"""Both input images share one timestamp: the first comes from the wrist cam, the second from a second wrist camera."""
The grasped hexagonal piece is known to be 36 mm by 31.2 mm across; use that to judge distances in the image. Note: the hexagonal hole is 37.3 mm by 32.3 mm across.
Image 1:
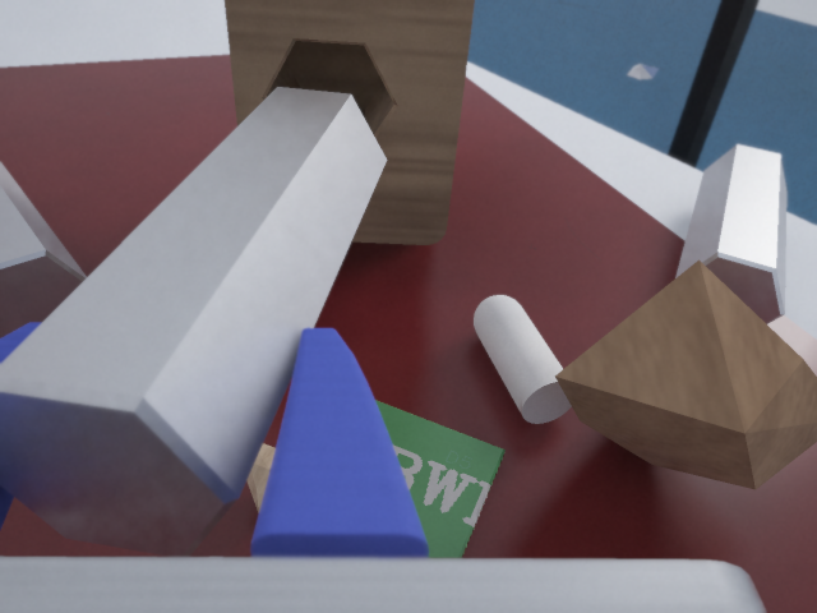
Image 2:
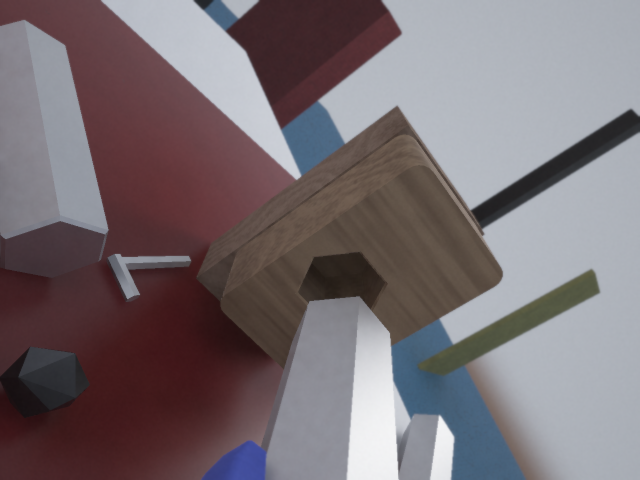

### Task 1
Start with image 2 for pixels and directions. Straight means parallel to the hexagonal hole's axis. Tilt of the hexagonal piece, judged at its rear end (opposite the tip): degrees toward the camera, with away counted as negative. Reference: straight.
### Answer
9°
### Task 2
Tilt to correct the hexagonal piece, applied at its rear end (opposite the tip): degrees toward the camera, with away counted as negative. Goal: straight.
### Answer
-9°
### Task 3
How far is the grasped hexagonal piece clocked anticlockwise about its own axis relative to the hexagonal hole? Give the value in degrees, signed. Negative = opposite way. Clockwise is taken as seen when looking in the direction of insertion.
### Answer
1
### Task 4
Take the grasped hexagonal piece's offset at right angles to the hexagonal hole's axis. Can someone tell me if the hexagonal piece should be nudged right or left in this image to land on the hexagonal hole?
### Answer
It should be nudged right.
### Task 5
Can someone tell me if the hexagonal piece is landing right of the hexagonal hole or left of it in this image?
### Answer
It's landing left of it.
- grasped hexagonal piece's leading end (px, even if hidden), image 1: (318, 150)
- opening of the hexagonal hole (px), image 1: (330, 101)
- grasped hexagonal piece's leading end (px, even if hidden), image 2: (340, 335)
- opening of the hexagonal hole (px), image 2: (341, 288)
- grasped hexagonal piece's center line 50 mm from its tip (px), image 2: (328, 429)
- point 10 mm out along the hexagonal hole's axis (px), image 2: (341, 302)
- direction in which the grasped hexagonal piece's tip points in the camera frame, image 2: [0.10, -0.33, 0.94]
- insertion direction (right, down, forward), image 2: [0.01, -0.46, 0.89]
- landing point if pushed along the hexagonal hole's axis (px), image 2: (338, 288)
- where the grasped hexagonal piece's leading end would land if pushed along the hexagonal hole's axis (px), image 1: (328, 104)
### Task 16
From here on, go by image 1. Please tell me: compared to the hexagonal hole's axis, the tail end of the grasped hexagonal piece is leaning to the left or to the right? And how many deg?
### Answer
left, 10°
